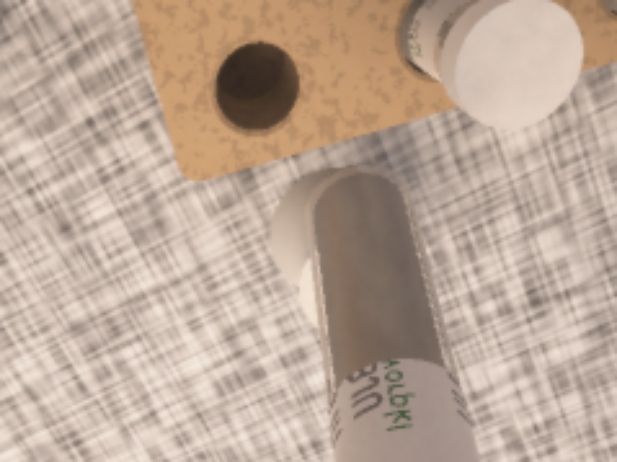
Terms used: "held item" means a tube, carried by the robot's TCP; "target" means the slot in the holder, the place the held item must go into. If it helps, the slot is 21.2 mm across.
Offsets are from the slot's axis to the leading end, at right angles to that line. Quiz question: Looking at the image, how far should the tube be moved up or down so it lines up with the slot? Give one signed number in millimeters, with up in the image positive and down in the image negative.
+9 mm

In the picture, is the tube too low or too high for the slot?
It's too low in the picture.
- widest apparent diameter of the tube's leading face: 98 px
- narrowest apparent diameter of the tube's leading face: 78 px

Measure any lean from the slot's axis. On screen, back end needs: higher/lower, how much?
Higher, 18°

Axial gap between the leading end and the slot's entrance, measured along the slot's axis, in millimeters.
Can't tell exactly from nearly end-on: roughly 64 to 90 mm. A look from the side would settle it.
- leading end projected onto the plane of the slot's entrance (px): (312, 126)
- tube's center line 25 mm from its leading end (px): (373, 292)
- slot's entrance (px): (257, 88)
